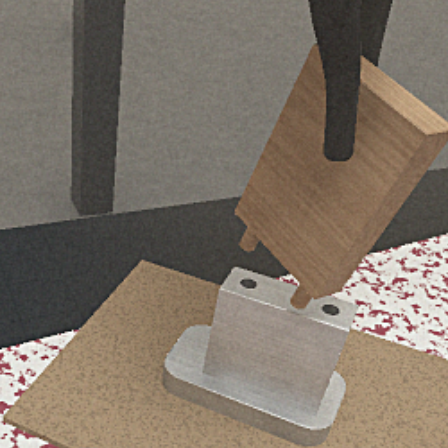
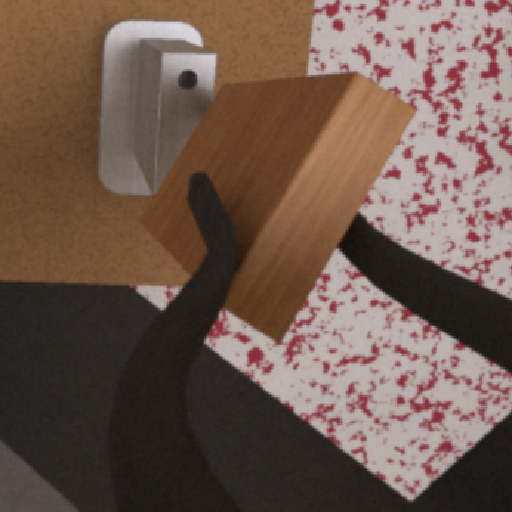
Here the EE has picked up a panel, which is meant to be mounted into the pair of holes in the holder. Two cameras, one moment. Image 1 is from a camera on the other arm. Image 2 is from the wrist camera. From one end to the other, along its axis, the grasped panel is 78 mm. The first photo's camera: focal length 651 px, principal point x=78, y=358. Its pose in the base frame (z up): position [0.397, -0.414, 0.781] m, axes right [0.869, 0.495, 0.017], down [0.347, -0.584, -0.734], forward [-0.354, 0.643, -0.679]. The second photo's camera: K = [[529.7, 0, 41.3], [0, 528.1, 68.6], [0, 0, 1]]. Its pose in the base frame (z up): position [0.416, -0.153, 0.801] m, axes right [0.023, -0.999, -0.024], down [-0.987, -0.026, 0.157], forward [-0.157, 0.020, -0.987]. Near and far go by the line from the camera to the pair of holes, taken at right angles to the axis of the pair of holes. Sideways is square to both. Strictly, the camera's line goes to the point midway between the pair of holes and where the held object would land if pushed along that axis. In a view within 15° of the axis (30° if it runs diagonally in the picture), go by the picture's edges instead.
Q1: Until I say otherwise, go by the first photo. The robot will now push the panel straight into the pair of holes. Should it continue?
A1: No. Swing the panel's tail end 12° left and 4° away from the camera, pivoting on its tip. Twist it 31° counterclockwise, as seen from its tail end. Move the panel 8.5 mm right and 1.5 mm toward the camera. Then slide it straight in.
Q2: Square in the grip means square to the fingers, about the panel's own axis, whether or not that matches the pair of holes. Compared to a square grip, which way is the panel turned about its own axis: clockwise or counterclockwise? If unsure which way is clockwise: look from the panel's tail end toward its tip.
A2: Clockwise
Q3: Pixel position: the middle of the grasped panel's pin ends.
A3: x=271, y=274
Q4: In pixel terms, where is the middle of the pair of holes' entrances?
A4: x=288, y=296
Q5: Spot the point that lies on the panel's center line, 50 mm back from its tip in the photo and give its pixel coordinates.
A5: x=334, y=165
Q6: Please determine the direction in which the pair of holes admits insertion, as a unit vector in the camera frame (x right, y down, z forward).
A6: [-0.02, 0.73, 0.68]
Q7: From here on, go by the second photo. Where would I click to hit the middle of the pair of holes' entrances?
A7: x=184, y=127
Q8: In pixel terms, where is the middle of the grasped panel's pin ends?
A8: x=187, y=158
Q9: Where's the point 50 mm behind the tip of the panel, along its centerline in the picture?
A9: x=252, y=181
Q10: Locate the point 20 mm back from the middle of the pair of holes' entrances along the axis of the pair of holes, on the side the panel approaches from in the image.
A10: x=200, y=145
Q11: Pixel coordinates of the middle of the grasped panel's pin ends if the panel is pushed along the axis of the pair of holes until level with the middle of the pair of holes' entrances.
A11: x=181, y=152
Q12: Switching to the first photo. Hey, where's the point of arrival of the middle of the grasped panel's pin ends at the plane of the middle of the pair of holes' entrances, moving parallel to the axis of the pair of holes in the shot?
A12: x=267, y=289
